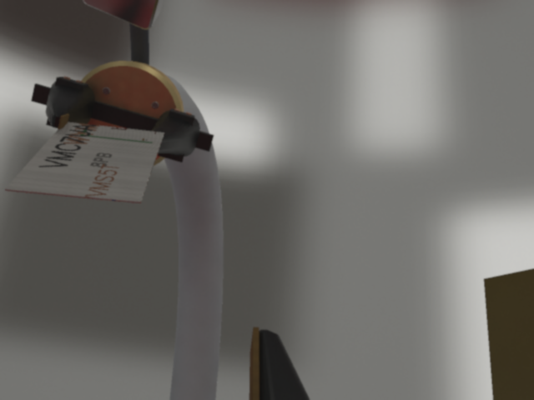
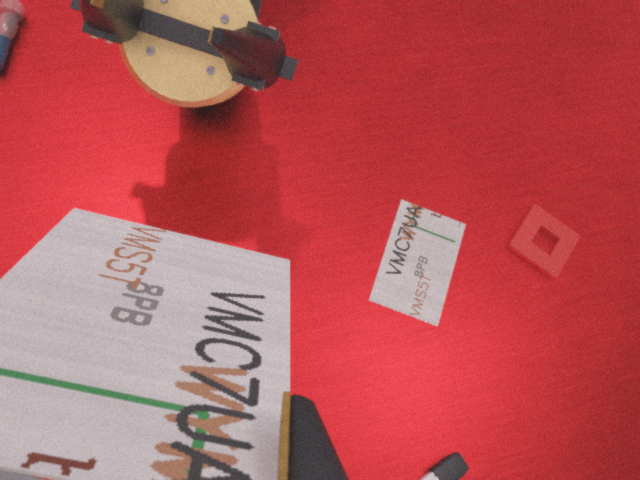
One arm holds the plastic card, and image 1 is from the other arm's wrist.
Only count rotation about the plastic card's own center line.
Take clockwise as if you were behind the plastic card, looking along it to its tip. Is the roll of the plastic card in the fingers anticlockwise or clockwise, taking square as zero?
Clockwise
